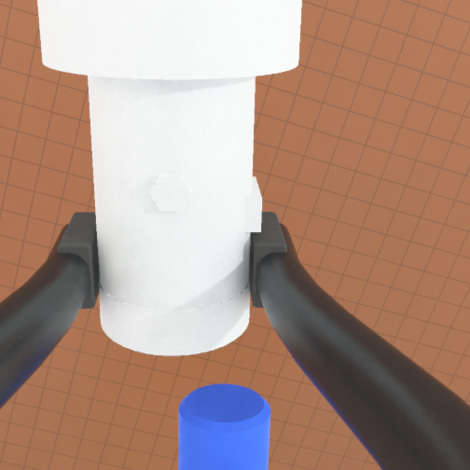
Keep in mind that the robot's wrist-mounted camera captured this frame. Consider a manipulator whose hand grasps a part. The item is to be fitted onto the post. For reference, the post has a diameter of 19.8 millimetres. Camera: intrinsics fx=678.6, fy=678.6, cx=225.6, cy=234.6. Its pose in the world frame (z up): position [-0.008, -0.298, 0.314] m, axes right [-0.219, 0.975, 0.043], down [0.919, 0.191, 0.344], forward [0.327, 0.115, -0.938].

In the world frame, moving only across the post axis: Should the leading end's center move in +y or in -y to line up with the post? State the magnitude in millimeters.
10.5 mm +y

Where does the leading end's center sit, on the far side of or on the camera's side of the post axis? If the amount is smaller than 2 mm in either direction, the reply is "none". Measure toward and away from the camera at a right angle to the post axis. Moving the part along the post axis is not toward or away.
camera's side

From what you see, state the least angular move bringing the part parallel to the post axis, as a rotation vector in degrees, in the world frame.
[1, -6, -1]

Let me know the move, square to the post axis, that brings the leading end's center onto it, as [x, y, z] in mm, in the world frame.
[-1.3, 10.5, -7.3]

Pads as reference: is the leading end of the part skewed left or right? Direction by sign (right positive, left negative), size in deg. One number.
0

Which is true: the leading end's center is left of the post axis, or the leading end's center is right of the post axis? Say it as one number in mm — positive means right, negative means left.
-10.4

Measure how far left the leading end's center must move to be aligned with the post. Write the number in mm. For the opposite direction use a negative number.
-10.4

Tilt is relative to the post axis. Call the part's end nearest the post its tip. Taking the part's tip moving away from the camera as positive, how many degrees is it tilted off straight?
7°
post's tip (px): (224, 402)
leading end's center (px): (175, 317)
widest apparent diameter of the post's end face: 78 px
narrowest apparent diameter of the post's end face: 39 px
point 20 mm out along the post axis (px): (227, 315)
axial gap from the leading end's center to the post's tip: 22.3 mm
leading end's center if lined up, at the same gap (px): (227, 304)
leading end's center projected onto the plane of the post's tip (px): (174, 419)
